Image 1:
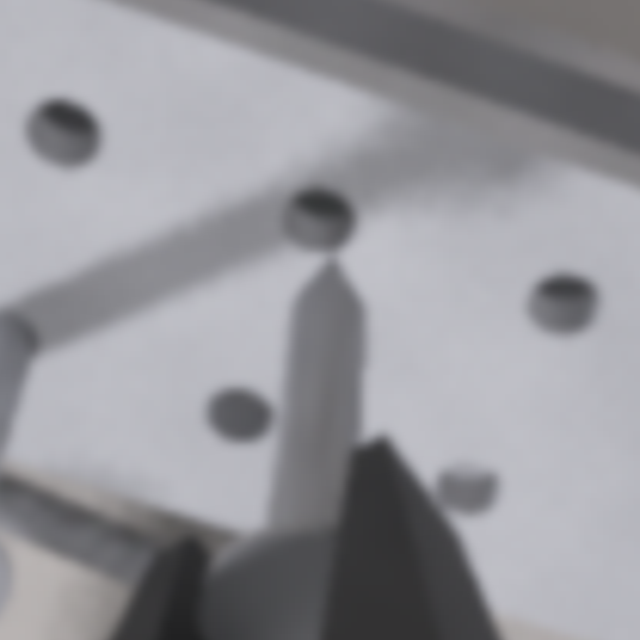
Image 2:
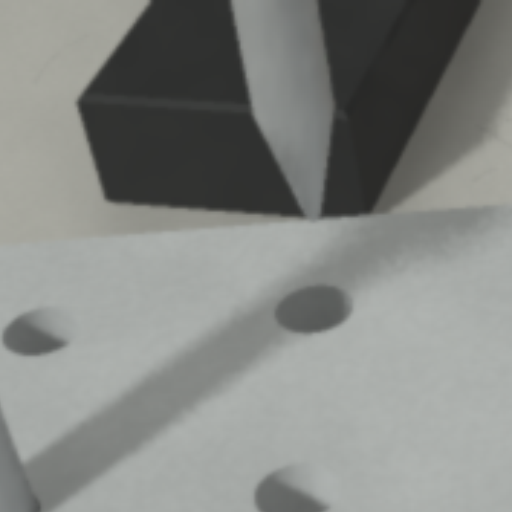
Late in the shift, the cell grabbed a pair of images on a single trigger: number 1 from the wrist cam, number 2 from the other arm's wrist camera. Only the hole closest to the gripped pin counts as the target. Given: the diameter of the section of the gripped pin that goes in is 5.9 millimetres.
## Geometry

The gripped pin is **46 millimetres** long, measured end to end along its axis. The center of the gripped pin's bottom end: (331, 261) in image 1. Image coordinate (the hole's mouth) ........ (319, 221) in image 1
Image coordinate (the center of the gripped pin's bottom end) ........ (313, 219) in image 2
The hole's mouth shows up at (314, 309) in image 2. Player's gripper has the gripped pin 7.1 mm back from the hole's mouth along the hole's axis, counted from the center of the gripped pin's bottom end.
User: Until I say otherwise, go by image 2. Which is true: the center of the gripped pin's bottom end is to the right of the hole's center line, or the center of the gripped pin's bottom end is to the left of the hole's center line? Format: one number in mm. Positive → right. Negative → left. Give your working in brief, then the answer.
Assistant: Leading end at (313, 219), hole at (314, 309)
Gap along the axis ≈ 7.1 mm
Pushed straight in, it lands at (329, 296)
Its miss has a component of 17.7 px right
Scale that way ≈ 12.83 px/mm
Offset = 17.7 / 12.83 = 1.4 mm
So: 1.4
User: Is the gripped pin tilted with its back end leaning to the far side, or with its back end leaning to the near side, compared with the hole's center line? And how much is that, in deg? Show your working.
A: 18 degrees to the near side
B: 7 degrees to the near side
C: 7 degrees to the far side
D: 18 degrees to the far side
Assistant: If it were straight, the gripped pin would be seen about 57° from end-on
It's seen about 64° from end-on
Its back end leans 64 - 57 = 7° to the far side, so its leading end points to the near side
So: C
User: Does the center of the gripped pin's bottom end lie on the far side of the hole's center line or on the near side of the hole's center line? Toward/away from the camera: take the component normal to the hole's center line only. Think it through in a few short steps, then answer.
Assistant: Image 2: leading end at (313, 219), hole at (314, 309)
Image 1: leading end at (331, 261), hole at (319, 221)
Let g be the gap along the axis, d the offset away from image 2's camera, and s the offset to the right in image 2
s ≈ 1.4 mm
In image 2 it looks 6.5 mm out along the axis: 0.82 g + 0.58 d = 6.5
In image 1 it looks 2.9 mm out along the axis: 0.54 g - 0.84 d + 0.03 s = 2.9
Solving: g = 7.1 mm, d = 1.2 mm
So: Far side
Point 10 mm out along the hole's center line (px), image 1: (309, 292)
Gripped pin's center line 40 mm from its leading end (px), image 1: (309, 561)
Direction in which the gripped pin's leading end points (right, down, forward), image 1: [0.03, -0.60, 0.80]
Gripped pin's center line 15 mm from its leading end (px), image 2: (278, 26)
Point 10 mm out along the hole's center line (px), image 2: (290, 199)
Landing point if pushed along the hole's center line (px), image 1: (338, 211)
